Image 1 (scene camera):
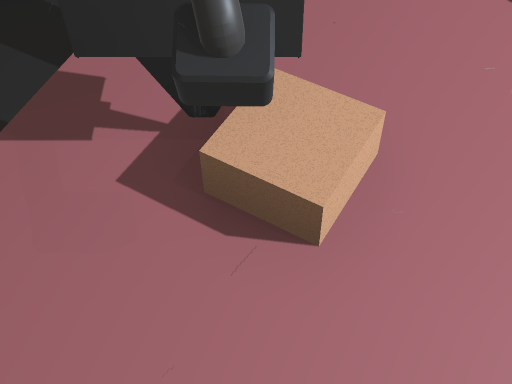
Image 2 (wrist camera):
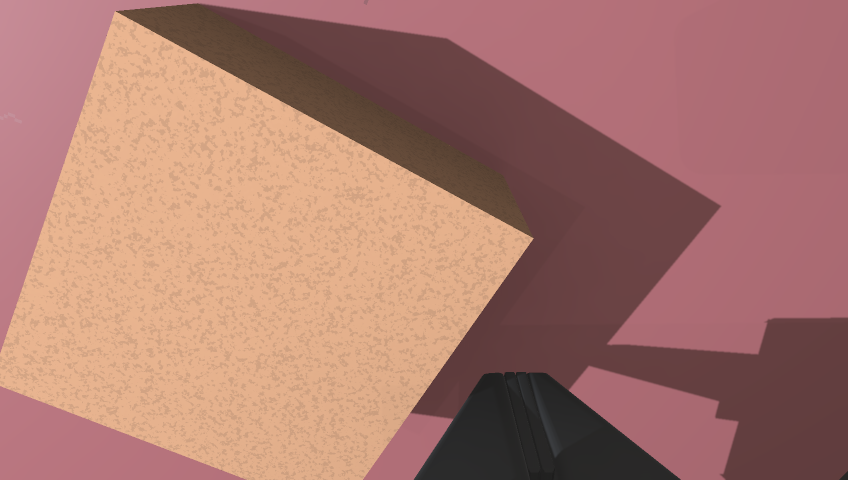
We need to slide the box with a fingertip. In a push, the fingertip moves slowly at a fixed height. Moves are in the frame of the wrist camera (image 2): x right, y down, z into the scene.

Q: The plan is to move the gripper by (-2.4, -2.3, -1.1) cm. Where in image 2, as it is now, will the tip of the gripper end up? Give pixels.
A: (398, 272)

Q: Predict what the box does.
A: It slides, and turns counterclockwise by about 10° (seen from above).
